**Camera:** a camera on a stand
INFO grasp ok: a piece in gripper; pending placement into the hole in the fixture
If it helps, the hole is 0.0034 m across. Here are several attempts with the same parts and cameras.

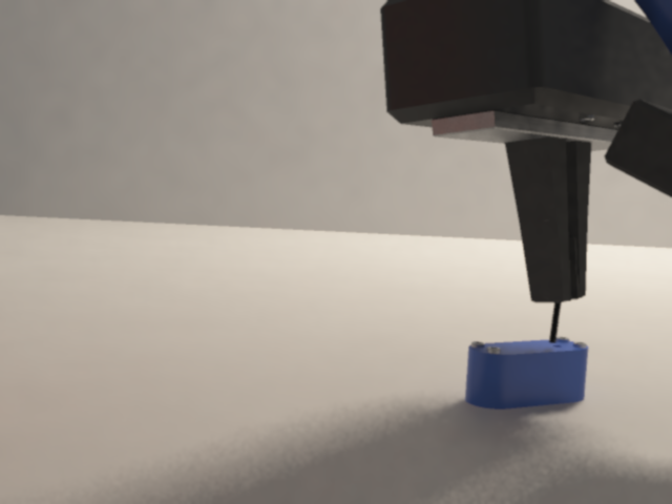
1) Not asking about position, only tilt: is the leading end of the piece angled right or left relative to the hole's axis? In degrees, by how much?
Left, 3 degrees
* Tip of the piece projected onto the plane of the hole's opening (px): (551, 348)

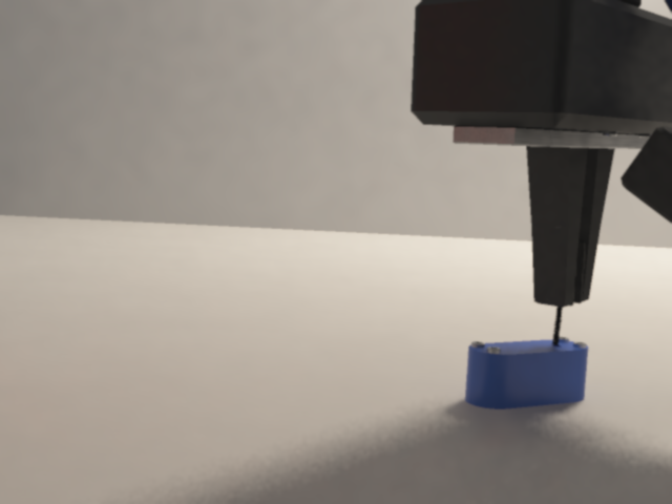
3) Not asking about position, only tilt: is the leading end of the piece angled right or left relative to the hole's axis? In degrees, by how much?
Left, 2 degrees
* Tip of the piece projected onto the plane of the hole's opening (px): (555, 345)

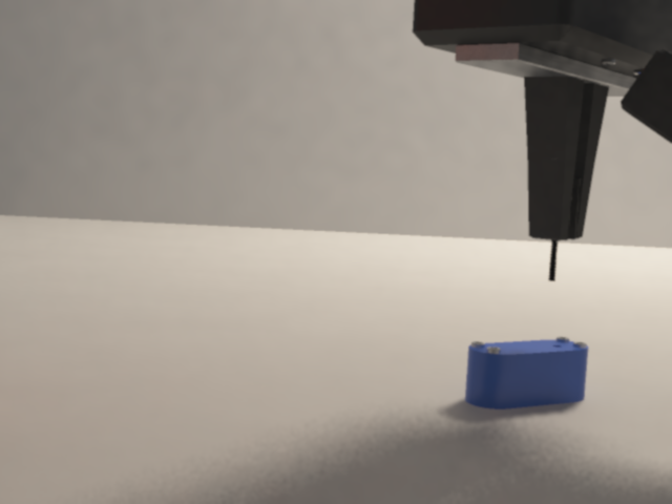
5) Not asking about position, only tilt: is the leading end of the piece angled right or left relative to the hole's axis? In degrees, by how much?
0 degrees
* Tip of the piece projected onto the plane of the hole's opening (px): (546, 343)

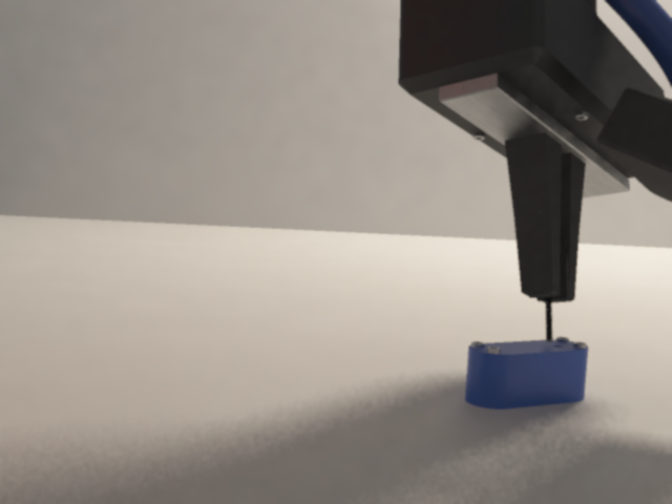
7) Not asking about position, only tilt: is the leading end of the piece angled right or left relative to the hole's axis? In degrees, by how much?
Right, 5 degrees
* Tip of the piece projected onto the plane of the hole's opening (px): (549, 344)

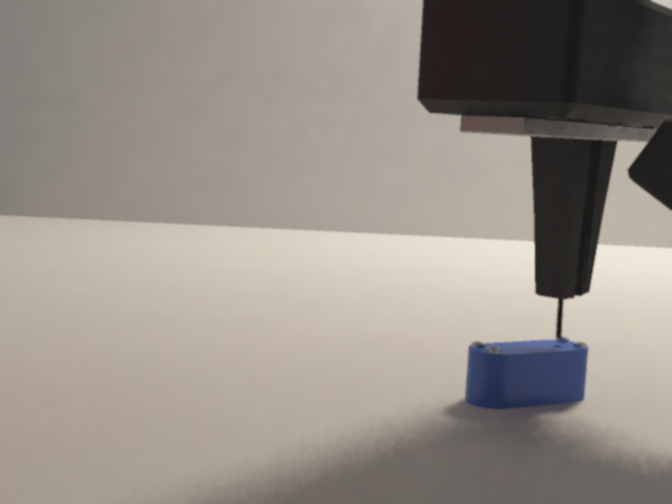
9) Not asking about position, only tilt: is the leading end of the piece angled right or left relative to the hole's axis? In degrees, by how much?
Right, 1 degree
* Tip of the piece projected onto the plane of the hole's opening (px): (557, 346)
